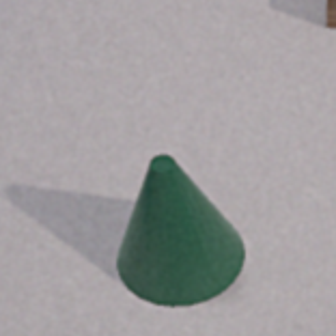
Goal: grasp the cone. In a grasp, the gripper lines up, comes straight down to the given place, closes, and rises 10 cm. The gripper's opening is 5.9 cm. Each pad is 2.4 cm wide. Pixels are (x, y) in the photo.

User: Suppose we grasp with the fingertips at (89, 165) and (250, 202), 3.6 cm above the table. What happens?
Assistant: It's held firmly, and lifts cleanly.
